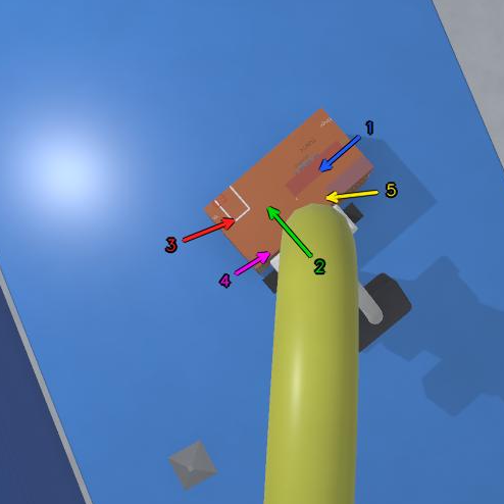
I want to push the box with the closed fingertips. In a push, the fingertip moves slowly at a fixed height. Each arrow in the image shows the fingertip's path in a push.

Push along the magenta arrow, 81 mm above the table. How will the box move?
It slides, and turns counterclockwise by about 10° (seen from above).

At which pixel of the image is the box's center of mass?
(288, 195)

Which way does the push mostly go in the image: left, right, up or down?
right

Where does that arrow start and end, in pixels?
From (236, 273) to (267, 254)
